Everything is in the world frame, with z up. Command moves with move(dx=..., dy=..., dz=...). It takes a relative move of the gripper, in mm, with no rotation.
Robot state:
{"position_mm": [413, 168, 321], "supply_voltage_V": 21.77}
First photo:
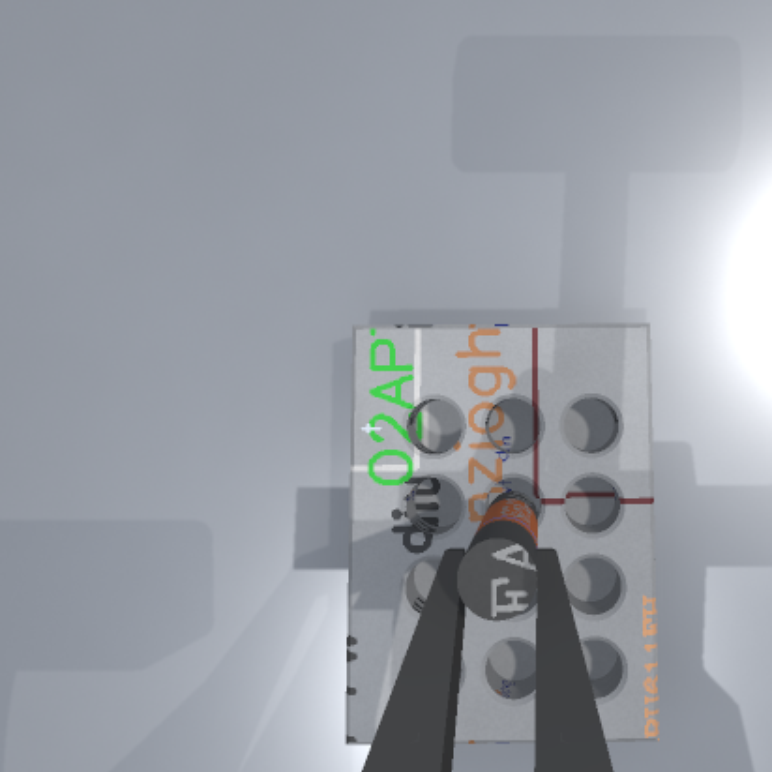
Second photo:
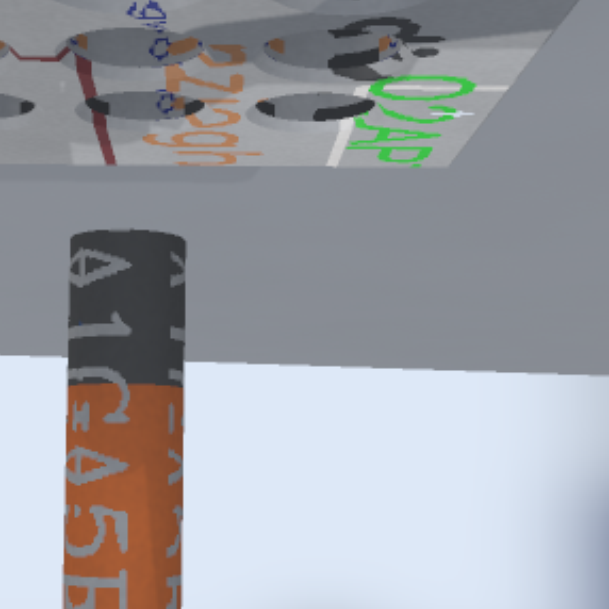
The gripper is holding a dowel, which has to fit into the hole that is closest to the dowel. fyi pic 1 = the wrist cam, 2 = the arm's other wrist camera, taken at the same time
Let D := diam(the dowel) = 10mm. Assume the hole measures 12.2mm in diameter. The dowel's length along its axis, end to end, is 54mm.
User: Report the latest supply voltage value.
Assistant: 21.77 V
